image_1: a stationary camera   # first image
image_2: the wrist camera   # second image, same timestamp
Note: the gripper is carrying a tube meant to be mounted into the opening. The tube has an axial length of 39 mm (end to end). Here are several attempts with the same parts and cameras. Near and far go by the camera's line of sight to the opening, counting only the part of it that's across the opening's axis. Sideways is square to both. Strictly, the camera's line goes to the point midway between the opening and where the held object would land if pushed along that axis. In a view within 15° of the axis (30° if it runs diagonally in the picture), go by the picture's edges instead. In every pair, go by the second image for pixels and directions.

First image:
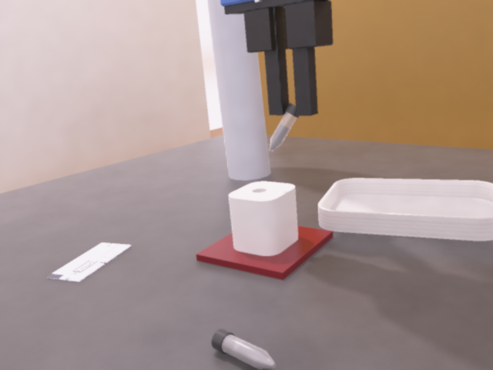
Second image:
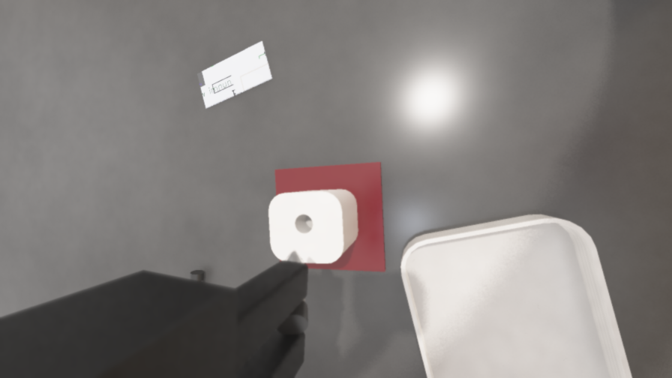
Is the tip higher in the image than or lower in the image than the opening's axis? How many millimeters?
10.8 mm lower
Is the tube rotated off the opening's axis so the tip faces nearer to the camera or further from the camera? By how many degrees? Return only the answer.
8° further
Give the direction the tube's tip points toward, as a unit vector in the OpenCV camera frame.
[-0.11, -0.47, 0.88]
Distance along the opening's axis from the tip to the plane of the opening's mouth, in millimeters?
30.5 mm

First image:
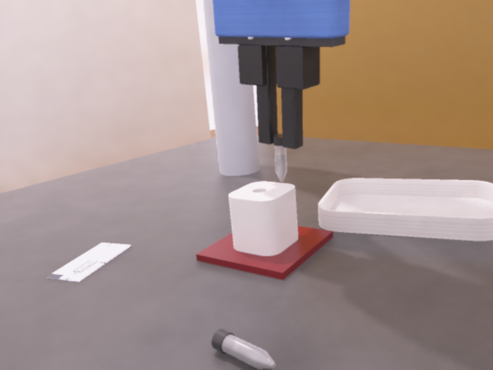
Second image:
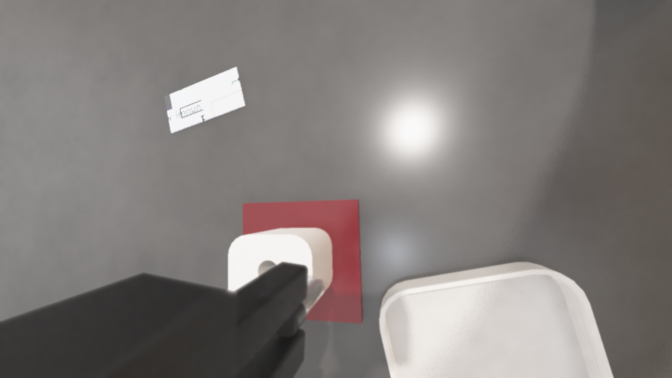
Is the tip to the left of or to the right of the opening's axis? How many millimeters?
28.4 mm right
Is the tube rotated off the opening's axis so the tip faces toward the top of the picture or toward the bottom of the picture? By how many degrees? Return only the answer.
5° up
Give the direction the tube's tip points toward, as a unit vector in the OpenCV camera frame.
[0.29, -0.04, 0.96]
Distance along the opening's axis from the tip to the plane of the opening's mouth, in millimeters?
0.3 mm

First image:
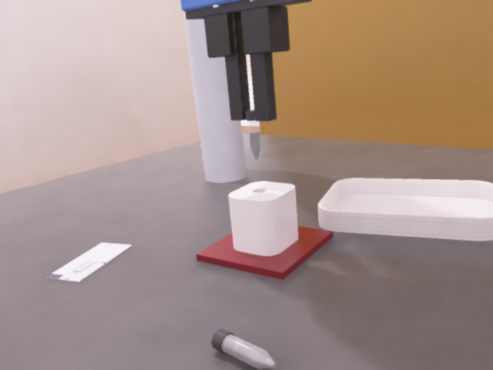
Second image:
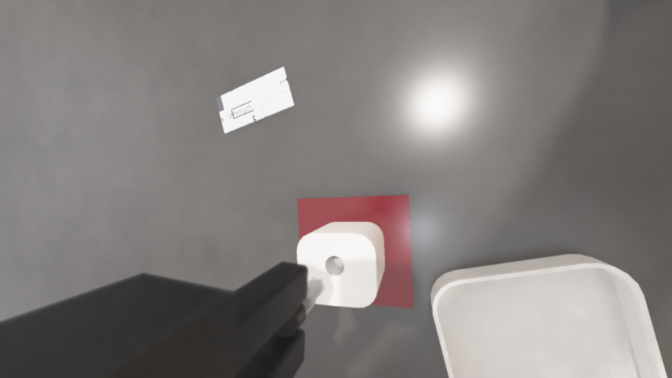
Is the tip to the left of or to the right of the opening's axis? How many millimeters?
0.0 mm
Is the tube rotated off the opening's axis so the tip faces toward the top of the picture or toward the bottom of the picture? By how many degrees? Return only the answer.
0°
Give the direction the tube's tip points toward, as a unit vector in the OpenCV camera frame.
[0.29, -0.04, 0.96]
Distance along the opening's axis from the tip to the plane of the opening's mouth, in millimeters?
23.9 mm

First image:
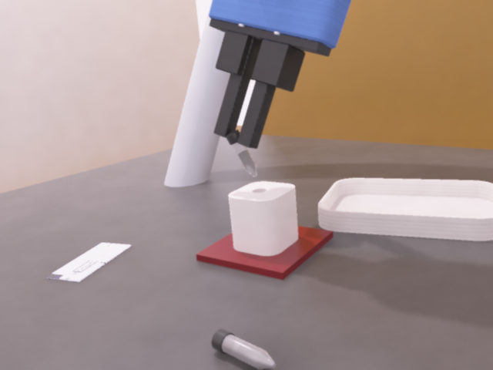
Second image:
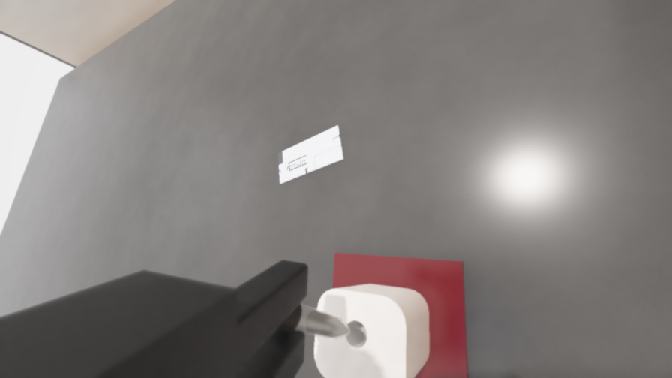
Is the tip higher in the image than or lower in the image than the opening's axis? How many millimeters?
2.3 mm higher
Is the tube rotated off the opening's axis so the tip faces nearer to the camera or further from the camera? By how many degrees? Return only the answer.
6° nearer
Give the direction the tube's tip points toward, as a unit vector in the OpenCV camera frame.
[0.69, 0.47, 0.54]
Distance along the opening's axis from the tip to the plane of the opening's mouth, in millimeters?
11.0 mm

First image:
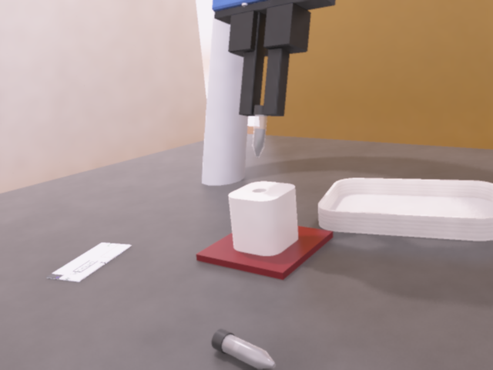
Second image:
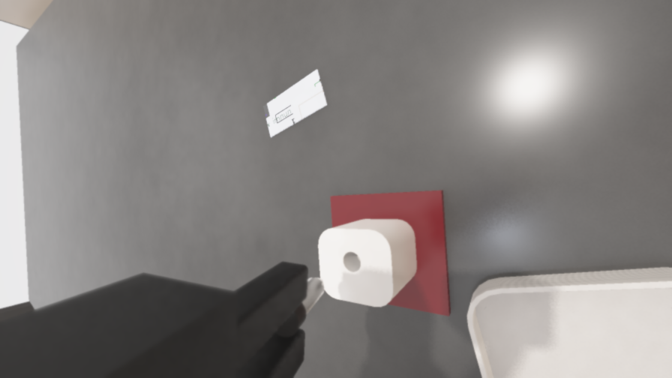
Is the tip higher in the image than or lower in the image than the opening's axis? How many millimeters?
0.9 mm lower
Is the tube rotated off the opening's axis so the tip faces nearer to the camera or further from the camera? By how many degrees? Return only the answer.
14° further
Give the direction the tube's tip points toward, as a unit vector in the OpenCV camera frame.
[0.29, -0.04, 0.96]
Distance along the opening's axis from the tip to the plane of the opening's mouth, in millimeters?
27.3 mm

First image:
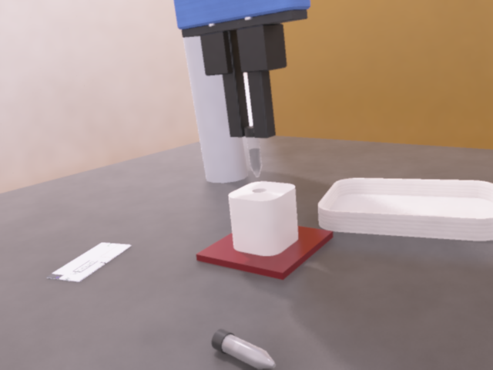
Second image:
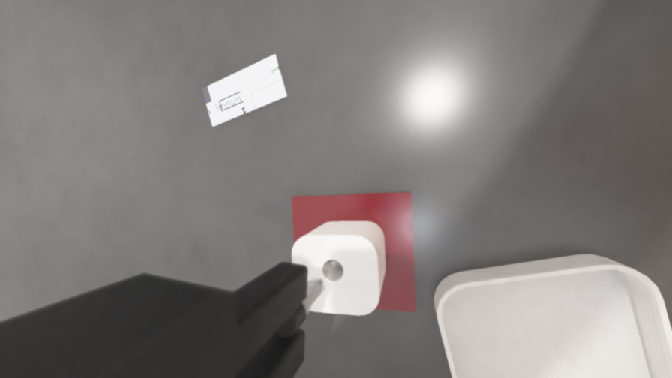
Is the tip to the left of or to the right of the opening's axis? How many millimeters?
2.8 mm left
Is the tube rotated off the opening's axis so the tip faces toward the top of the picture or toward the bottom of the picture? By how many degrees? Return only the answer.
1° down
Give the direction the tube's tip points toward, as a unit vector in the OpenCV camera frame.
[0.29, -0.04, 0.96]
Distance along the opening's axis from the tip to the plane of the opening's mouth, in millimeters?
12.0 mm
